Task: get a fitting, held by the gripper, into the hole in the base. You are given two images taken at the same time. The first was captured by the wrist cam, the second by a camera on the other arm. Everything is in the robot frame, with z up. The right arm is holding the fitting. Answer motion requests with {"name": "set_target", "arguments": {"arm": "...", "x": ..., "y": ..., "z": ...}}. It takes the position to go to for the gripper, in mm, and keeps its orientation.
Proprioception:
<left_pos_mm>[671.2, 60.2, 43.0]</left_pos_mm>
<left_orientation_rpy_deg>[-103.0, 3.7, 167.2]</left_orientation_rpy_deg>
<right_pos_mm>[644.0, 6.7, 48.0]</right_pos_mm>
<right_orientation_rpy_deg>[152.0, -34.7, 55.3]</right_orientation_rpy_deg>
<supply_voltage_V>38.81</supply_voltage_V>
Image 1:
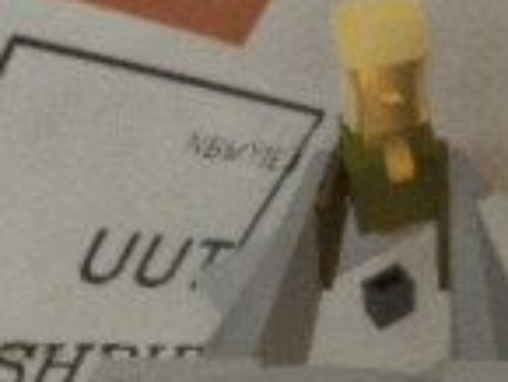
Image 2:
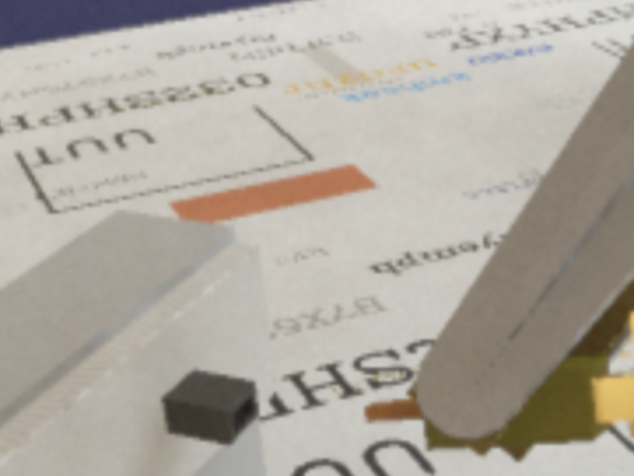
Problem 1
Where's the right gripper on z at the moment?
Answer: 48.0 mm

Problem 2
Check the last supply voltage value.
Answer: 38.81 V
